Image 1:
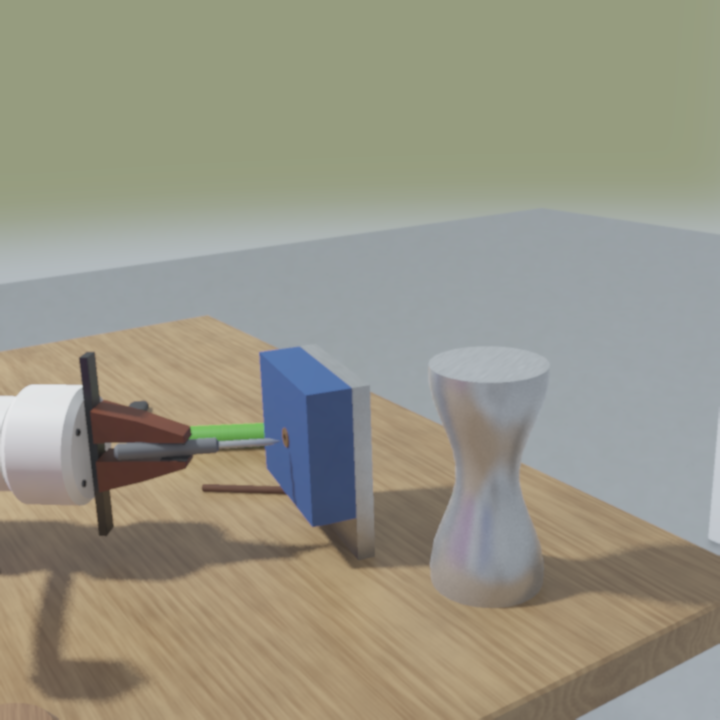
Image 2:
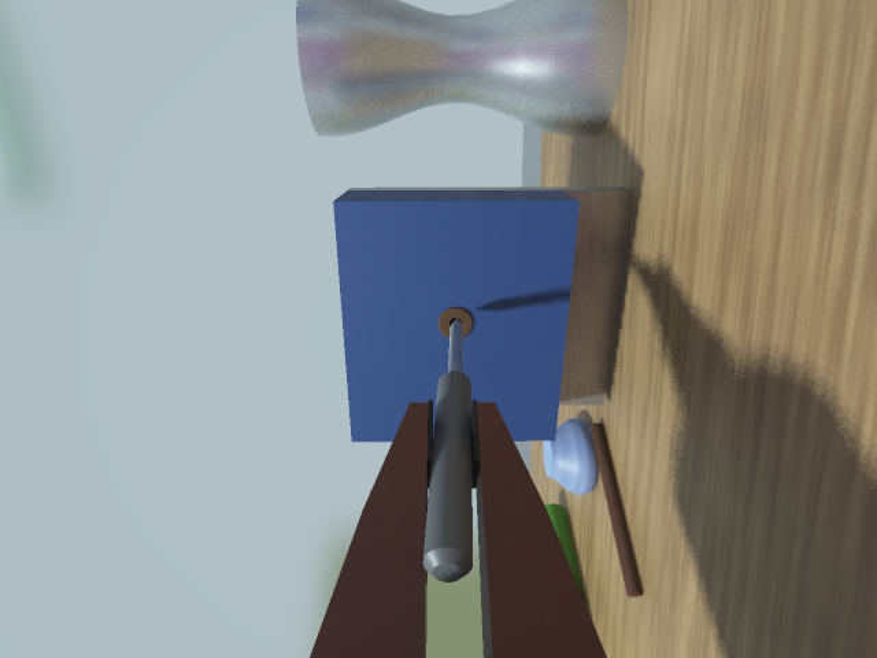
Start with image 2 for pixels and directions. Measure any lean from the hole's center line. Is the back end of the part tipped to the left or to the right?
left
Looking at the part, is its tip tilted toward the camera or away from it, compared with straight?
toward
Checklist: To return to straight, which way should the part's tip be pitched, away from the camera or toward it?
The tip should be pitched 7° away from the camera.
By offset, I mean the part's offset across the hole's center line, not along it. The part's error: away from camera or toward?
Toward the camera.
